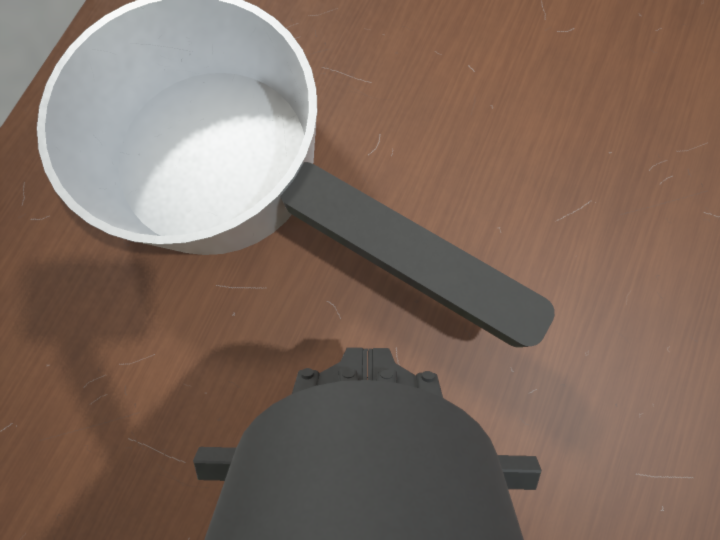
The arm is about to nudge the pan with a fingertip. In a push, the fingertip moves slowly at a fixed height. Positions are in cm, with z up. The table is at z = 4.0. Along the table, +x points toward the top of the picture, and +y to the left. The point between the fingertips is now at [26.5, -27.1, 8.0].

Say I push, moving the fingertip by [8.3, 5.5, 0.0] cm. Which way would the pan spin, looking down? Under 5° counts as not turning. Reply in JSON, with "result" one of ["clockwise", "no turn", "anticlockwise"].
{"result": "no turn"}

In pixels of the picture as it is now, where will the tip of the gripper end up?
[247, 176]

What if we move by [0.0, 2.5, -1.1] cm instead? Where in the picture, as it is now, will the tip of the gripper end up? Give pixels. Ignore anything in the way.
[311, 362]

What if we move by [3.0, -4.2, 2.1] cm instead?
[476, 282]

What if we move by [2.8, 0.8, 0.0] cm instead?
[349, 295]

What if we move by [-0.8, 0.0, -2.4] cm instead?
[367, 379]

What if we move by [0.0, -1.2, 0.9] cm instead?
[398, 362]
